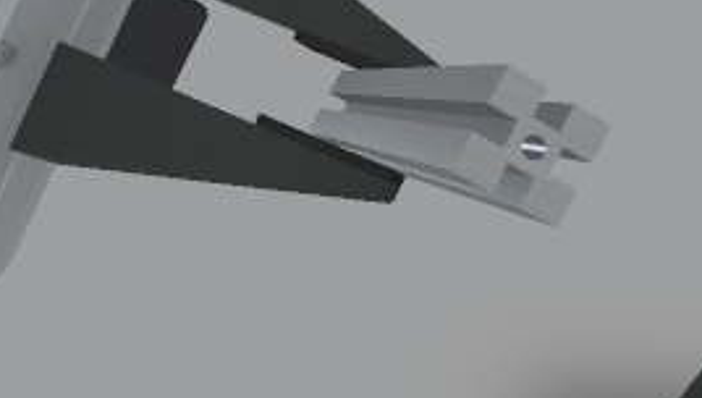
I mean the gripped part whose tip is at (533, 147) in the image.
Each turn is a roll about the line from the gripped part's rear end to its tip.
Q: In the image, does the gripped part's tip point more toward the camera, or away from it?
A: Toward
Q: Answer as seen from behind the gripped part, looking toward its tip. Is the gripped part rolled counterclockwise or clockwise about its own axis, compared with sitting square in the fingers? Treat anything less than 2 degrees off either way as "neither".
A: Counterclockwise
